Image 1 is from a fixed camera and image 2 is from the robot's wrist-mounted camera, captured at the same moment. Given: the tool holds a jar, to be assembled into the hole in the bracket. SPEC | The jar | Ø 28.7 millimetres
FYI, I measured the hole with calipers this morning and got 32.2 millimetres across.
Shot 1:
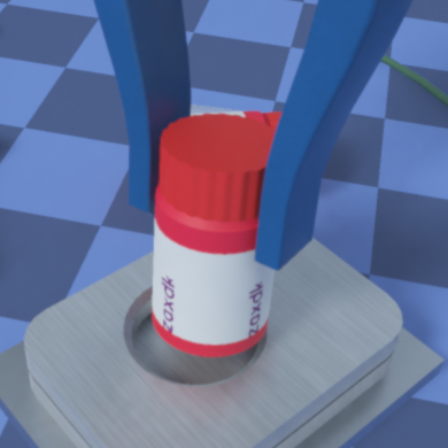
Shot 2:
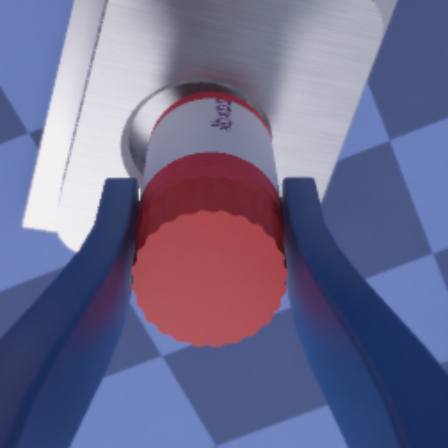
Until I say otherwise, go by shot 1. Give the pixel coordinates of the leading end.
[209, 322]

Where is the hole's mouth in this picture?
[195, 327]

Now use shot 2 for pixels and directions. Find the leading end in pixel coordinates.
[210, 145]

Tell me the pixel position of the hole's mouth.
[197, 145]

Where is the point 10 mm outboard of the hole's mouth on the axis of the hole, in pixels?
[199, 171]

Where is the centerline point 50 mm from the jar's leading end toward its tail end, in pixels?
[209, 275]

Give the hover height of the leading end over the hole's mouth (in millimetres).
2 mm

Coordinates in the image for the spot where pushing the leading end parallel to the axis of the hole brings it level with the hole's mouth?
[209, 139]

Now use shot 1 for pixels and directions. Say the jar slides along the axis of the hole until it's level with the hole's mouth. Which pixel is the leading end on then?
[209, 329]

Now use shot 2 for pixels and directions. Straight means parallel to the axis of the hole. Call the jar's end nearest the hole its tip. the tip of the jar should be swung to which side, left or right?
left

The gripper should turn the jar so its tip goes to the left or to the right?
So the tip goes to the left.

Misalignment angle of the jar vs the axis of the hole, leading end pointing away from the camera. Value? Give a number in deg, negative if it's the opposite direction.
+8

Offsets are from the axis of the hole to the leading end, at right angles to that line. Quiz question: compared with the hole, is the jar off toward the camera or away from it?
Toward it

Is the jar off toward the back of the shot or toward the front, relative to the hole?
Toward the front
